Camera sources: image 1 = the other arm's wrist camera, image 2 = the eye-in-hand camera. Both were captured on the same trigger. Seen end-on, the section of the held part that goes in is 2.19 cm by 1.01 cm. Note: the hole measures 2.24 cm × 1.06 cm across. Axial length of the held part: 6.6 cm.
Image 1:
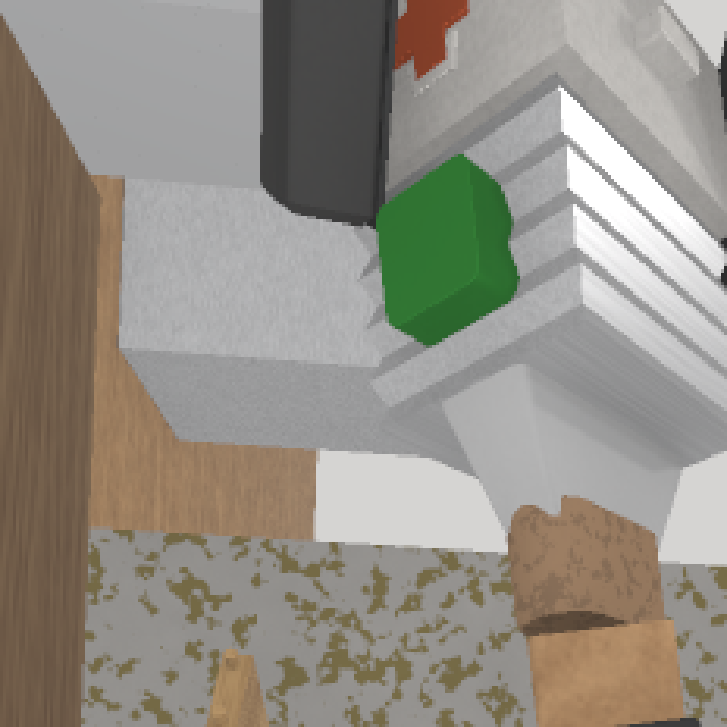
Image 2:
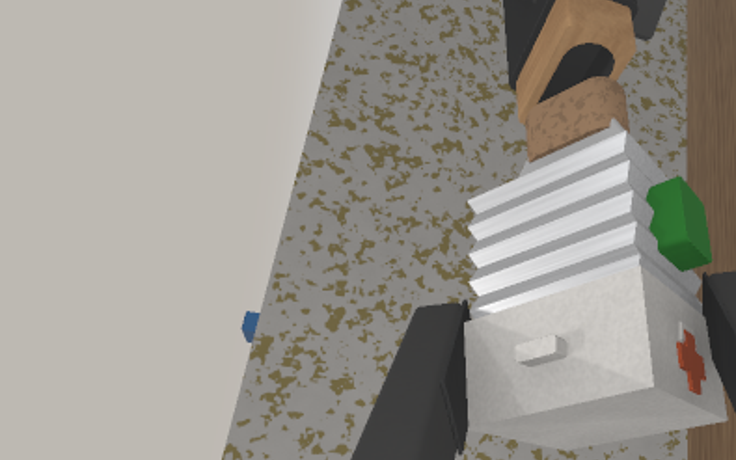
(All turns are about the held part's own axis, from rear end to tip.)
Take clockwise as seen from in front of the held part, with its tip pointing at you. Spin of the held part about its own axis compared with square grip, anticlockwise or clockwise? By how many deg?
clockwise, 28°
